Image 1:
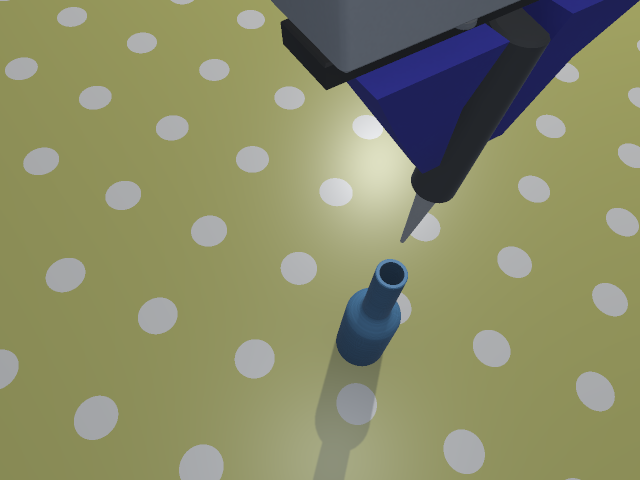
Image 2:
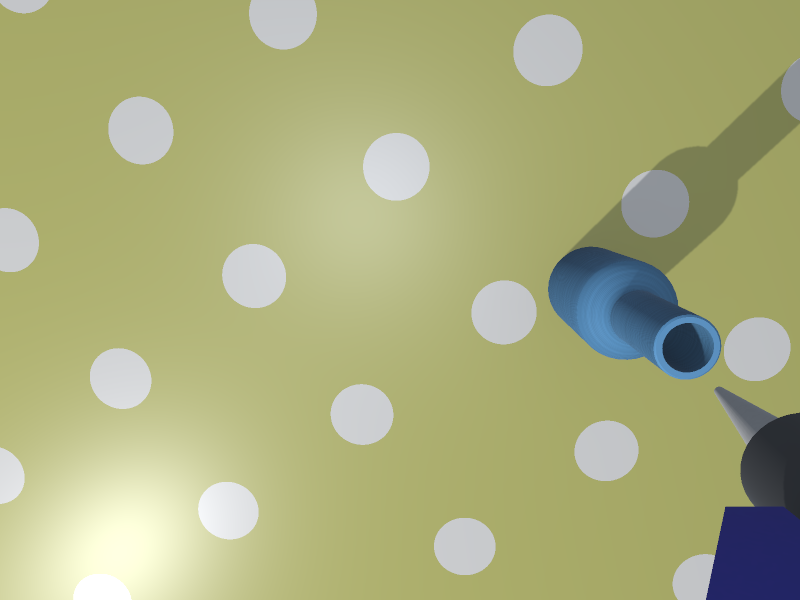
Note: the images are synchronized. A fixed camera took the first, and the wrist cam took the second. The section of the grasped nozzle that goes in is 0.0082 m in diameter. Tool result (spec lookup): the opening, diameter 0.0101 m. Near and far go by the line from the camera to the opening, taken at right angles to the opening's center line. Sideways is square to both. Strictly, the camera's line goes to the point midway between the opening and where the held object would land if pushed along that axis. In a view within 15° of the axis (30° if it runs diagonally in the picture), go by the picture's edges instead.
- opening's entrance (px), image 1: (391, 273)
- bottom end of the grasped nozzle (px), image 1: (402, 241)
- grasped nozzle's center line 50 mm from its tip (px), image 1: (450, 153)
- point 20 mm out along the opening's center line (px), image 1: (402, 250)
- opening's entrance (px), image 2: (688, 347)
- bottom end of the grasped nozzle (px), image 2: (719, 391)
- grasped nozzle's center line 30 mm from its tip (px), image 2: (786, 454)
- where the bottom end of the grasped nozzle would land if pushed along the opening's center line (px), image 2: (678, 362)
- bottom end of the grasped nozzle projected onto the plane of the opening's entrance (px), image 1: (391, 265)

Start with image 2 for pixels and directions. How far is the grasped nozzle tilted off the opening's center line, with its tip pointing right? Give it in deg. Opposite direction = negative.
5

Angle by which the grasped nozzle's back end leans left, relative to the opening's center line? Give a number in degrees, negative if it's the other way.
5

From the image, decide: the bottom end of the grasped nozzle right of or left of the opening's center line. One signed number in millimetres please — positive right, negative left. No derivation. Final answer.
-2

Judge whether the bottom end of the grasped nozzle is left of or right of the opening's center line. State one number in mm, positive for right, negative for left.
-2

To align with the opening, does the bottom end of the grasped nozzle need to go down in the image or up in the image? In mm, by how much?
up, 3 mm

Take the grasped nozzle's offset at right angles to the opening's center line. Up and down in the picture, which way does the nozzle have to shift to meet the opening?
Up
